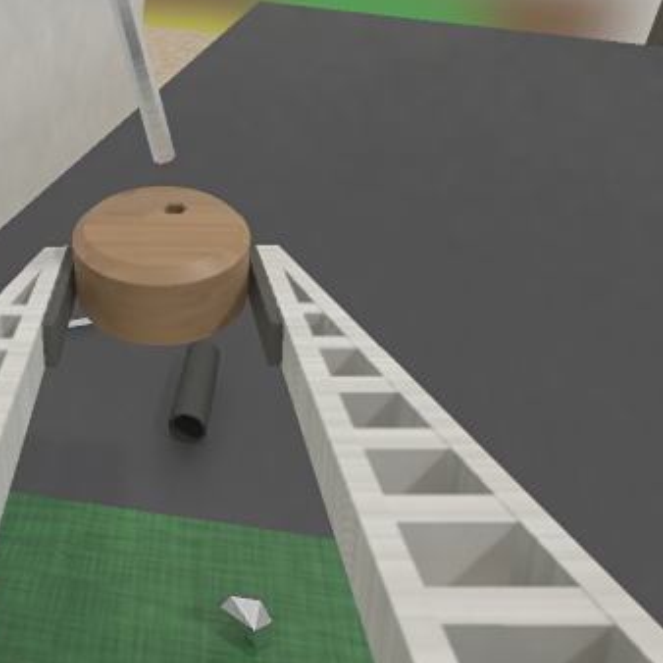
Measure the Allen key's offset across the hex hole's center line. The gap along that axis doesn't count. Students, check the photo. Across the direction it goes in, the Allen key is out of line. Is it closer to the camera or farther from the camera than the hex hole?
Farther
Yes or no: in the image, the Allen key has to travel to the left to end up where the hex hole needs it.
No
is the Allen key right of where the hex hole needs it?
no
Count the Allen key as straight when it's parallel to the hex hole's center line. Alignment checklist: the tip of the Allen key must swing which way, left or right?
left
